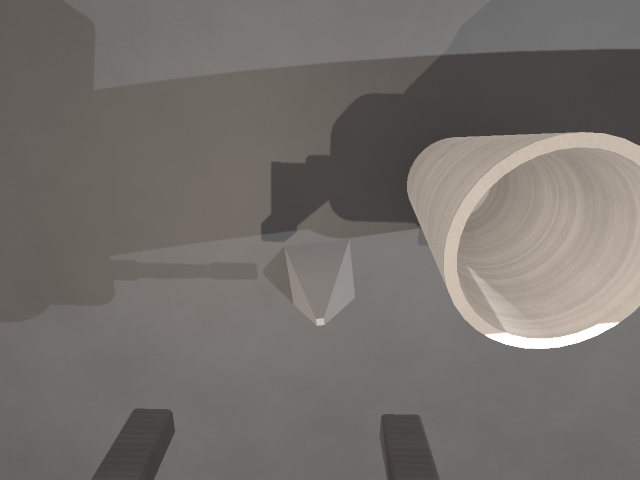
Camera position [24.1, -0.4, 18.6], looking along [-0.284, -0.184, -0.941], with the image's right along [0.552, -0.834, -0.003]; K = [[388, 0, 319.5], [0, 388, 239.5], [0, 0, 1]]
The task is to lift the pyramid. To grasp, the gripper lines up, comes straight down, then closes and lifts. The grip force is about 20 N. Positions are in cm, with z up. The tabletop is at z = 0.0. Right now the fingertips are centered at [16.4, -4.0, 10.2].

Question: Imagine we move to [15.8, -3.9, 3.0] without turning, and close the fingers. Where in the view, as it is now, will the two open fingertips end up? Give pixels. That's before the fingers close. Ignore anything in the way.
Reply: [221, 305] and [347, 308]

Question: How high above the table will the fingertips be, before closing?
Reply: 3.0 cm

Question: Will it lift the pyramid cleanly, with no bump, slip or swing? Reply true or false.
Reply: true
